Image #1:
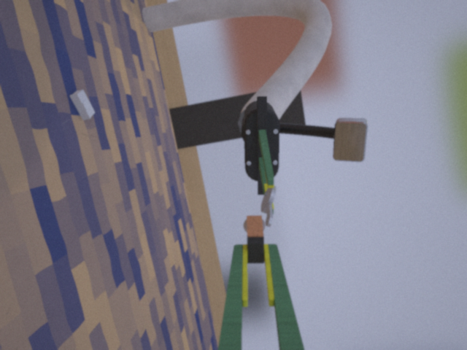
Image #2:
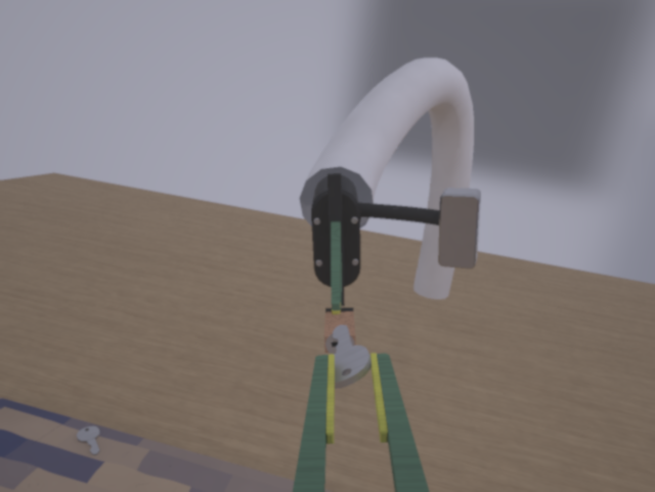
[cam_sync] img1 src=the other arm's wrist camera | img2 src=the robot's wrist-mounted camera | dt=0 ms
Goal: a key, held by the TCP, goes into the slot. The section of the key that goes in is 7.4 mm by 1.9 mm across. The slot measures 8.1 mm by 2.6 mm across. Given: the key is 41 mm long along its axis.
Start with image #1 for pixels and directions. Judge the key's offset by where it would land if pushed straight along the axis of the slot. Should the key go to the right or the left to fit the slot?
It should go to the left.

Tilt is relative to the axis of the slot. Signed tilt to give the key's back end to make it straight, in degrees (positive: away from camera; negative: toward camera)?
+5°

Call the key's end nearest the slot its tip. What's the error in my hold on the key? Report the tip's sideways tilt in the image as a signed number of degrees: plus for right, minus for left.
-3°

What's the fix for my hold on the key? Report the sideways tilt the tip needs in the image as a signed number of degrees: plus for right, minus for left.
3°

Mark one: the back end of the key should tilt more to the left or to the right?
left
